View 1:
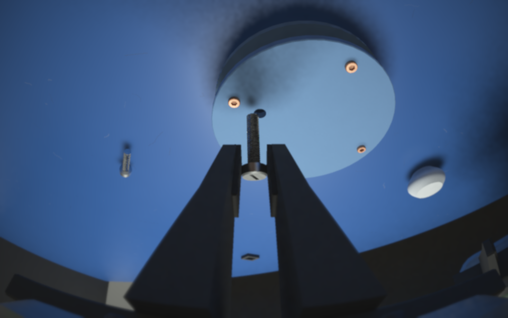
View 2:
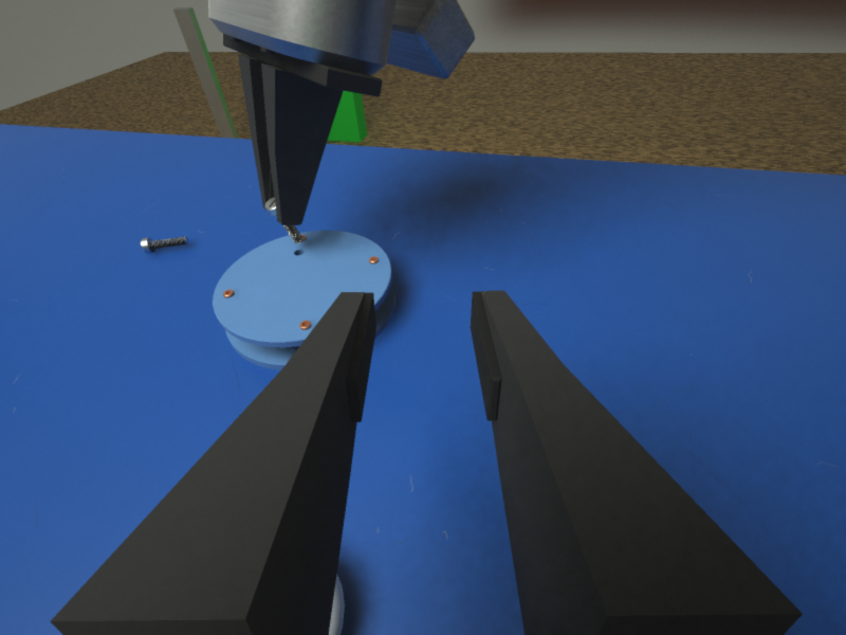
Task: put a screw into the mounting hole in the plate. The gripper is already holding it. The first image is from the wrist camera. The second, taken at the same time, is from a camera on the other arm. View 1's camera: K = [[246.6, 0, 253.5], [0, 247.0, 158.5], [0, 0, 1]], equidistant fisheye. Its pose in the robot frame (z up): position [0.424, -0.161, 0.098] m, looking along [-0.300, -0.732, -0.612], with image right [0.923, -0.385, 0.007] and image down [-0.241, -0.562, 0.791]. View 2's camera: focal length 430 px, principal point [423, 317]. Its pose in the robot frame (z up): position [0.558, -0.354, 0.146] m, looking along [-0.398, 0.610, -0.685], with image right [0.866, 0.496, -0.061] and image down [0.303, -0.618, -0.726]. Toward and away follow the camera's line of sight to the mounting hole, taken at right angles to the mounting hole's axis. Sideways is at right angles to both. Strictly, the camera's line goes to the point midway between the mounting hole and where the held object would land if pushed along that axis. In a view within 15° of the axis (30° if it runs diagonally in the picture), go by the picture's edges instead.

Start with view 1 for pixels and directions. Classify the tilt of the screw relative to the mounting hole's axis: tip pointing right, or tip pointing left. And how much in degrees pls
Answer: Left, 1 deg
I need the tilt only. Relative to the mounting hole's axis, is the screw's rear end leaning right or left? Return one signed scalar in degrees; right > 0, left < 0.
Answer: 1
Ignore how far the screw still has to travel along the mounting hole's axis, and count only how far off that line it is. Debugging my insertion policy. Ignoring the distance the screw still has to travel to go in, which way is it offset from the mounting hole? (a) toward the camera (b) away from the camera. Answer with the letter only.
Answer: a
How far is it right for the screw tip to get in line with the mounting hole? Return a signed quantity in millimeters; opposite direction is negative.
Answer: 3
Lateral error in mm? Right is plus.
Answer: -3 mm
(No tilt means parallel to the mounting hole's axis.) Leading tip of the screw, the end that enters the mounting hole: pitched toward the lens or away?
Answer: Toward the lens
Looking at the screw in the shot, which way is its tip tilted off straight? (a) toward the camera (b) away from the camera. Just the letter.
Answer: a
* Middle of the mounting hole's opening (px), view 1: [259, 113]
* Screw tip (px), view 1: [252, 116]
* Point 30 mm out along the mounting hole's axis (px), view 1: [261, 171]
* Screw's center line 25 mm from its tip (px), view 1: [254, 175]
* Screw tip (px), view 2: [299, 240]
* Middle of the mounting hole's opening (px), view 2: [299, 252]
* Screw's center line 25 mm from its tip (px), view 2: [274, 203]
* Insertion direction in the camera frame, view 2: [0.06, 0.73, 0.69]
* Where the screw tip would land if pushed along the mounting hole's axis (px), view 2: [301, 247]
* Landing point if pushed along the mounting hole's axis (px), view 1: [252, 108]
